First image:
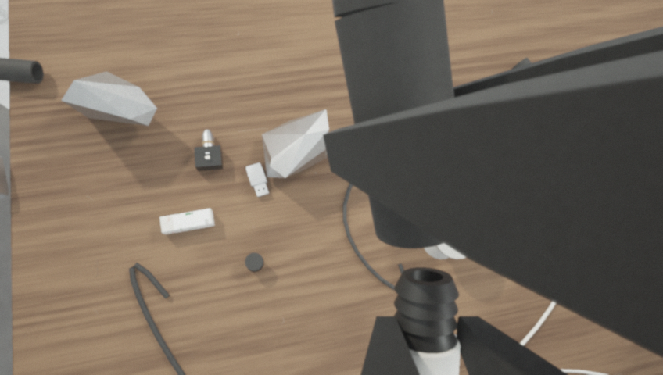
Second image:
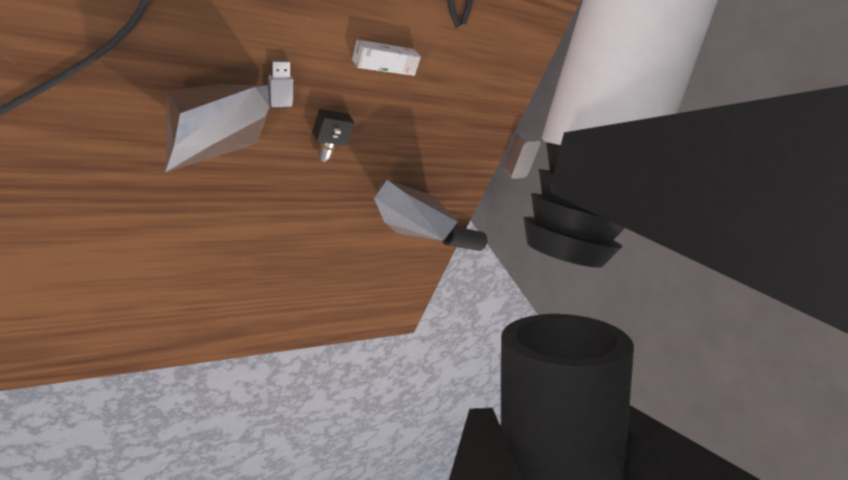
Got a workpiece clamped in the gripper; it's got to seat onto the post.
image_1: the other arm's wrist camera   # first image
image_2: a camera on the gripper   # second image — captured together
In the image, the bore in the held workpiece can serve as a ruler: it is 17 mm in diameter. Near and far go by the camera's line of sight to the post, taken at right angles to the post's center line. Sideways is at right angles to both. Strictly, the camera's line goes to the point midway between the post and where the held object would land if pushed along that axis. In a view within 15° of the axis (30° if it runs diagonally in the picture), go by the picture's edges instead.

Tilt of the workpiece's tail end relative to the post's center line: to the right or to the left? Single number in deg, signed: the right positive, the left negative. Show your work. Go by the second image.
Leading end at [565, 336]
20 mm back along its center line: [561, 437]
If it were straight, that would be at [531, 434]
The difference has a component of 29.3 px to the right
At about 5.77 px/mm, that's 29.3 / 5.77 = 5.1 mm
Its tail end leans asin(5.1 / 20) = 15° that way, so its leading end points to the left
Answer: 15

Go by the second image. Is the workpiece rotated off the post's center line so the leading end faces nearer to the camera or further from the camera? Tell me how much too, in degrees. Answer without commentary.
nearer, 6 deg
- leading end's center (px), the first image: [420, 226]
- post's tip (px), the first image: [426, 275]
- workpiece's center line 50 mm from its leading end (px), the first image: [387, 10]
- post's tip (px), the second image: [564, 253]
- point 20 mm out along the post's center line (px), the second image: [529, 359]
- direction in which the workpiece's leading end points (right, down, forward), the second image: [-0.03, -0.97, -0.24]
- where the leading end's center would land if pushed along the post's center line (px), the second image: [591, 261]
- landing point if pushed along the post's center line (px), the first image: [418, 280]
